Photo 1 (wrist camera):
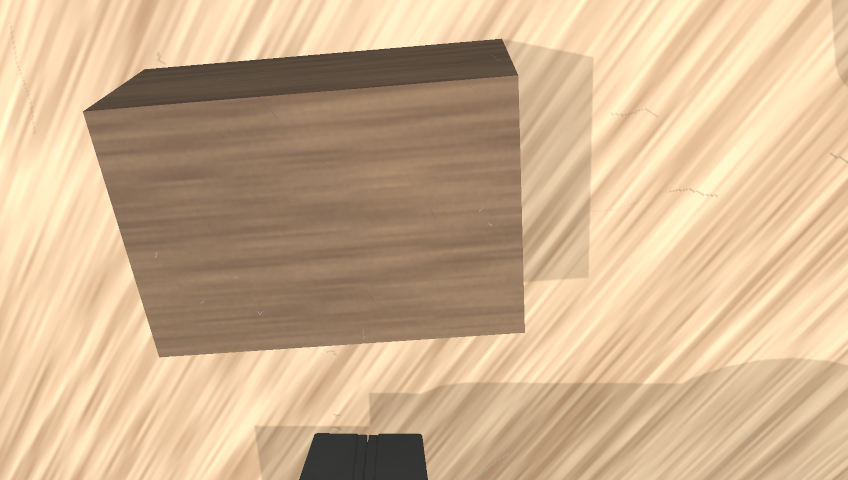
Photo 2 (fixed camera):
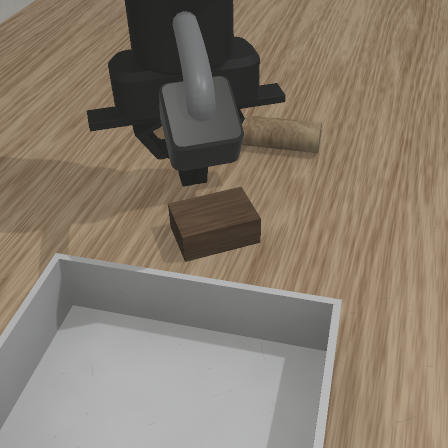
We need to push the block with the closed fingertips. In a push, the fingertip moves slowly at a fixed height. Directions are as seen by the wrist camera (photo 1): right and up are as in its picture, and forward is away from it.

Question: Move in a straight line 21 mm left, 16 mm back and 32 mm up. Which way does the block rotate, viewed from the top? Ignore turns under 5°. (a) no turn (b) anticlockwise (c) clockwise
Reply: c

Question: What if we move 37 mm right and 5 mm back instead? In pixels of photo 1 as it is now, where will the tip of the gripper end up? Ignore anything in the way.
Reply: [583, 472]

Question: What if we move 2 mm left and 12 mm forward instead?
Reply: [363, 444]

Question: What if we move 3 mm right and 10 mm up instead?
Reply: [384, 408]
